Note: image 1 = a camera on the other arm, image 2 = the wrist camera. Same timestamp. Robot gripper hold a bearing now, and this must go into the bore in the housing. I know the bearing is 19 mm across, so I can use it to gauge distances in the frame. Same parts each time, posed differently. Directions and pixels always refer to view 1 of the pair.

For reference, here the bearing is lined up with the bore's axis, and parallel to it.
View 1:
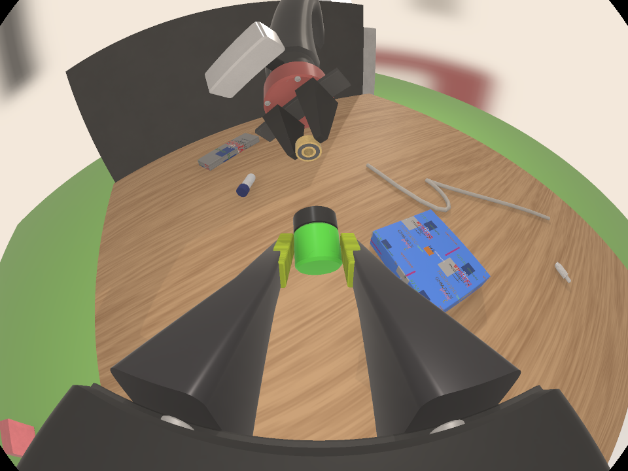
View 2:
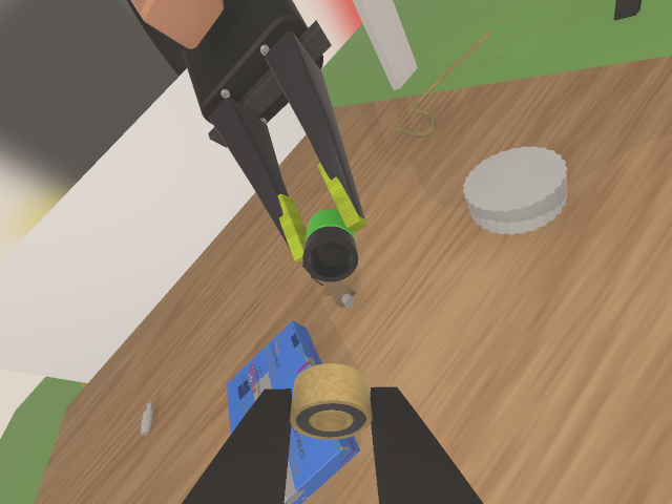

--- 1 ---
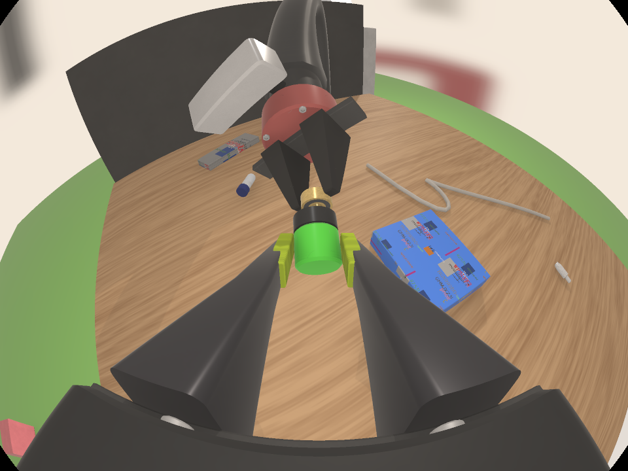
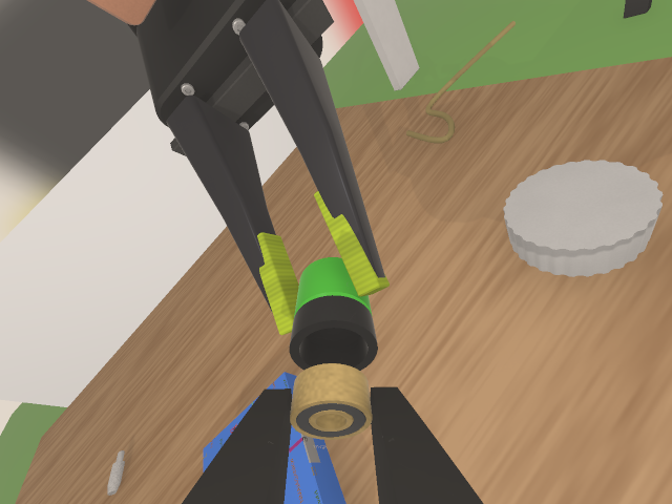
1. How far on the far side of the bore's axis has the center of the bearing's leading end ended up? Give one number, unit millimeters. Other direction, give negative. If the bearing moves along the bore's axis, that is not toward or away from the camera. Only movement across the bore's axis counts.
1
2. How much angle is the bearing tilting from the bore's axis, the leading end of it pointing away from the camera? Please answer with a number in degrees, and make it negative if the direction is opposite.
0
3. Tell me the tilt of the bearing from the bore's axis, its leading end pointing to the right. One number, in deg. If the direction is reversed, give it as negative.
0
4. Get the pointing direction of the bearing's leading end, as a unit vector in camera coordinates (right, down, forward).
[0.07, 0.88, -0.46]

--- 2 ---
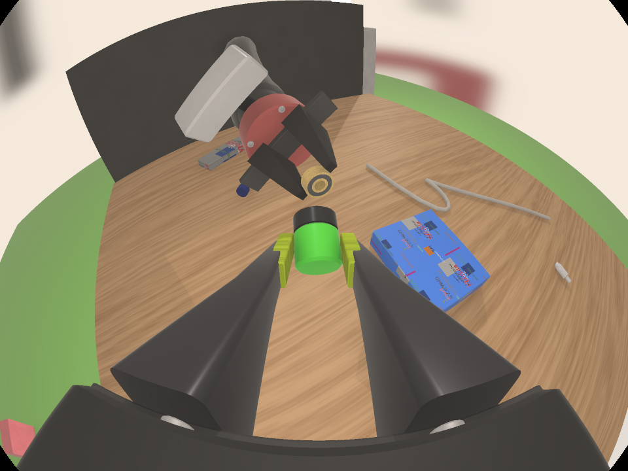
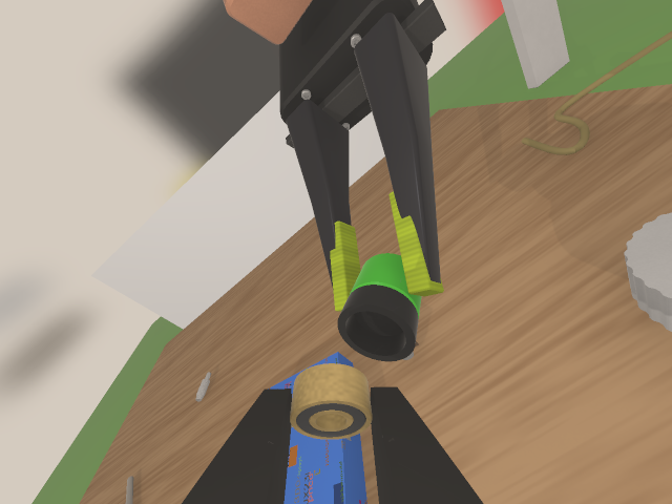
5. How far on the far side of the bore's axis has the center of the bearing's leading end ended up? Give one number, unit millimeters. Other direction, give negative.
-4
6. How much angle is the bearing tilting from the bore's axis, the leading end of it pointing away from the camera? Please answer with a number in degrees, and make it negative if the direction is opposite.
-12
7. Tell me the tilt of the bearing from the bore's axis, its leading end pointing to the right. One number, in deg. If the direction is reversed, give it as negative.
18
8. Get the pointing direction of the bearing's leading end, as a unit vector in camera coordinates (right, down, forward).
[0.36, 0.69, -0.62]

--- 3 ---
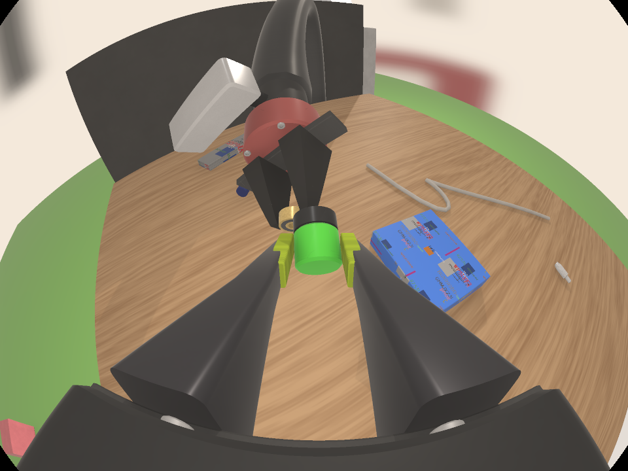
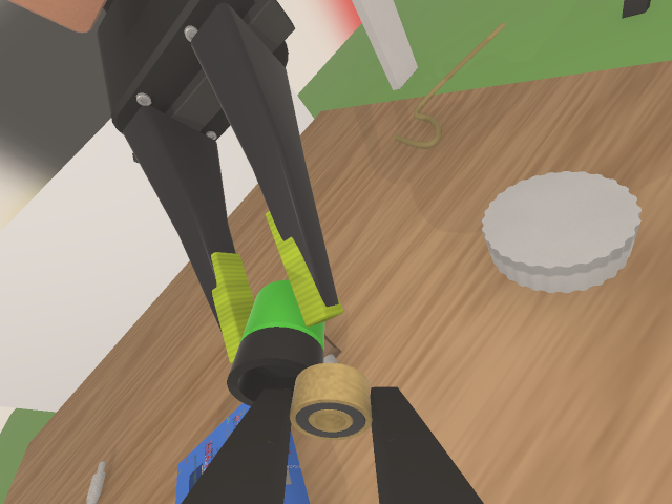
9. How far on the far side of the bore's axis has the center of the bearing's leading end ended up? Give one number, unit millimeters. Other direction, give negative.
8
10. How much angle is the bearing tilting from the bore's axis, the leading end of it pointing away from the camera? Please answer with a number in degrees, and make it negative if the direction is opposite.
3
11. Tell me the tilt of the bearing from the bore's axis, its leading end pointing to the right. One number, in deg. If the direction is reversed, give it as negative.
-2
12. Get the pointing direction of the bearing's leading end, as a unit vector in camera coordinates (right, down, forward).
[0.04, 0.90, -0.42]
